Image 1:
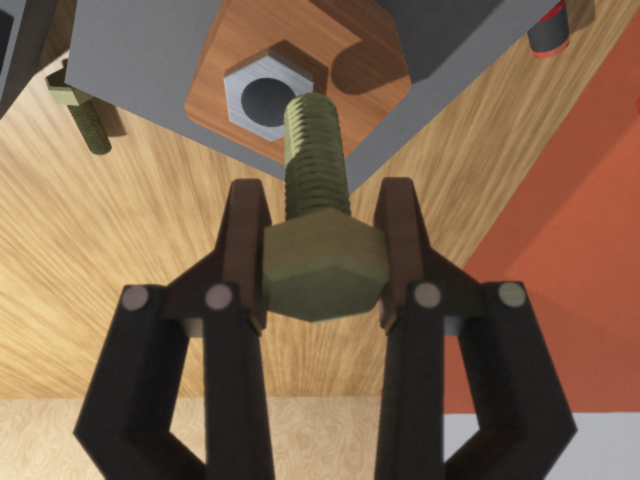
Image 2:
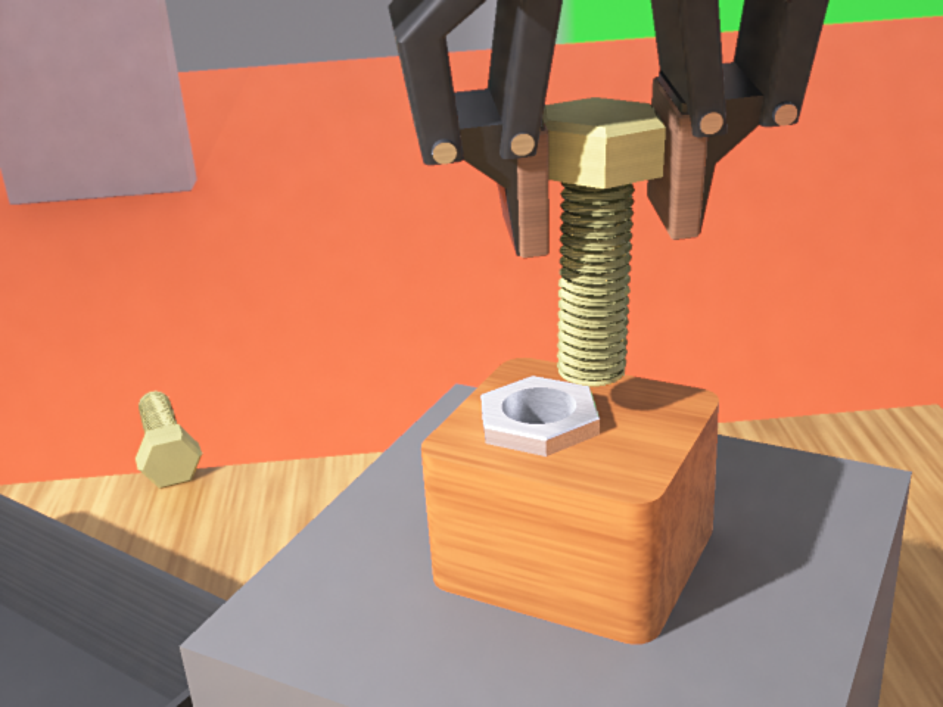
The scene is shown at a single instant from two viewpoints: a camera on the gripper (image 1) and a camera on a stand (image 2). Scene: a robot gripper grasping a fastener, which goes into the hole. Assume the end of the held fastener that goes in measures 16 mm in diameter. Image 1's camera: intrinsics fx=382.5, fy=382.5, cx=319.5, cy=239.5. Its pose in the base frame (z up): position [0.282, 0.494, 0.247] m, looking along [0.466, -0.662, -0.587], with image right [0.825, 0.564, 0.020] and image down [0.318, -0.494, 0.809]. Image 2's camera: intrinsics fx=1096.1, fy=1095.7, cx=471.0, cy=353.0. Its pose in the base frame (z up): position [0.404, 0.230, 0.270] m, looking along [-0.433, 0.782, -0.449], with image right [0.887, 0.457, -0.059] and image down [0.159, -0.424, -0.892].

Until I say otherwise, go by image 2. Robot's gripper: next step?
Swing the fastener's back end 2 deg to the left, pivoting on its tip. Move the fastener 12.3 mm to the left and 3.2 mm nearer to the camera. Then slide it straight in.
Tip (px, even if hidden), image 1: (311, 114)
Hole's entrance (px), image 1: (269, 103)
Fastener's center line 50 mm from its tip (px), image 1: (321, 257)
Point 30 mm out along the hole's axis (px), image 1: (262, 173)
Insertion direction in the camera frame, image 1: [-0.02, -0.81, 0.59]
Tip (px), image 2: (591, 371)
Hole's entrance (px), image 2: (538, 405)
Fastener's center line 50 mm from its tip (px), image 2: (598, 159)
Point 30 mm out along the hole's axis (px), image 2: (534, 285)
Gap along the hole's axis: 6.8 mm
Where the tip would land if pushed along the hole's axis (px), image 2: (592, 397)
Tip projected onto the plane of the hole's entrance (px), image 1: (311, 101)
